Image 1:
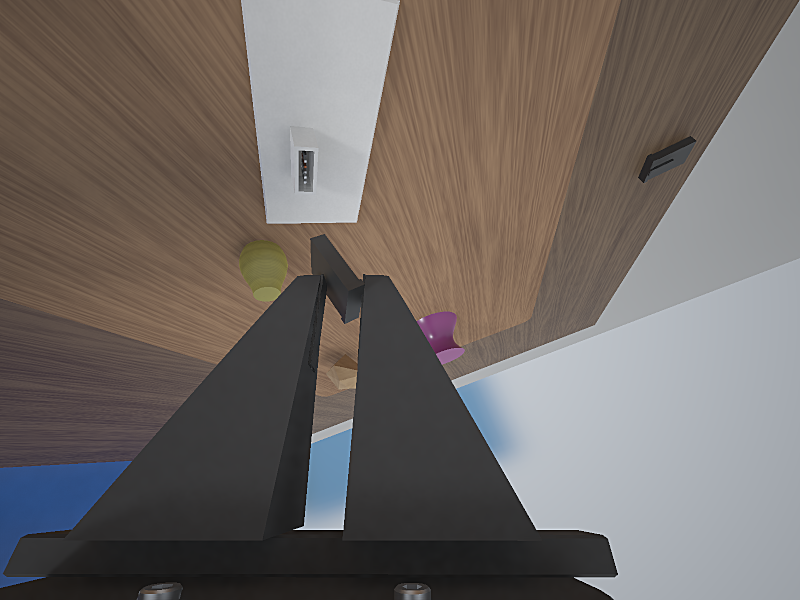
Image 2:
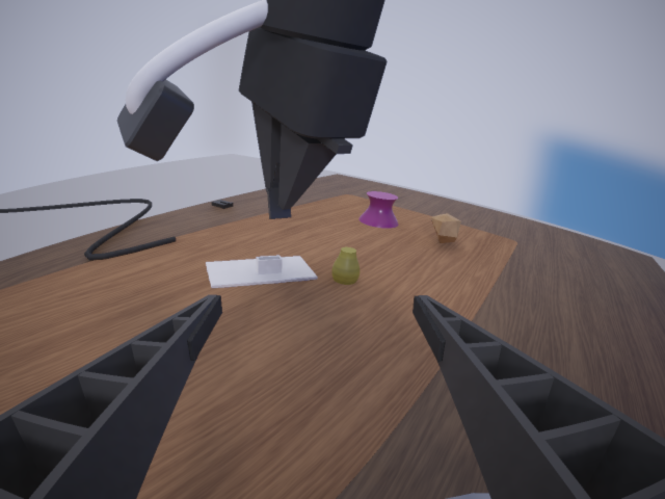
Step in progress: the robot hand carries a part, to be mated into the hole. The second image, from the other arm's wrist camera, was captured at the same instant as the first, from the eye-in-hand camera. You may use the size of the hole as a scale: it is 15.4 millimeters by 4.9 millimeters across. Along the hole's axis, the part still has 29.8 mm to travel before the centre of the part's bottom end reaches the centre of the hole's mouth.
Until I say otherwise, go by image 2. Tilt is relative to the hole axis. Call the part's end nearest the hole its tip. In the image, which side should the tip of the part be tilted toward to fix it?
Left
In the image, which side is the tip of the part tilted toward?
Right
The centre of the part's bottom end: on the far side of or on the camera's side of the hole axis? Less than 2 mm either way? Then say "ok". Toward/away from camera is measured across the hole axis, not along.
ok
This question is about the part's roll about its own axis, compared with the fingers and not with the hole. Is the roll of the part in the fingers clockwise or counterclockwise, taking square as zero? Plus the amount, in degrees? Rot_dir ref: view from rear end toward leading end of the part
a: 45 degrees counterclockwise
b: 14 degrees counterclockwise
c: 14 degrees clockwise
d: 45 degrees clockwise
c
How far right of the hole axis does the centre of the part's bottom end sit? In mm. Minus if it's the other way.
6.5
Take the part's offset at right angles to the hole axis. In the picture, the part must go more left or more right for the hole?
More left
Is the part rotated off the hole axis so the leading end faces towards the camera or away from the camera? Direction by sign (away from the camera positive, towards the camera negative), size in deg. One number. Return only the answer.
-17
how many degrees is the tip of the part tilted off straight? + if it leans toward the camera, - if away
+17°
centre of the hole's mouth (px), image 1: (306,172)
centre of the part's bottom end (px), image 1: (317,253)
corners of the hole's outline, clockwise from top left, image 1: (298,150), (314,151), (312,191), (298,191)
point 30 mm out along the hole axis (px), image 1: (321,238)
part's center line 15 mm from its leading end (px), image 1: (342,288)
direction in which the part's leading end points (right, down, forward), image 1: [-0.57, -0.74, 0.37]
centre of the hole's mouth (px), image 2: (269,257)
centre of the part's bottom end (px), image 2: (280,218)
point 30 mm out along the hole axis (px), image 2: (271,218)
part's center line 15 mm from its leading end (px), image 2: (278,197)
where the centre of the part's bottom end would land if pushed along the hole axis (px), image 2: (278,257)
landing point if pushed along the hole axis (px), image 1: (303,189)
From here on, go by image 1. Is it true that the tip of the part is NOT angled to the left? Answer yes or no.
no
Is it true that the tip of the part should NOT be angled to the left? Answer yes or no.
yes
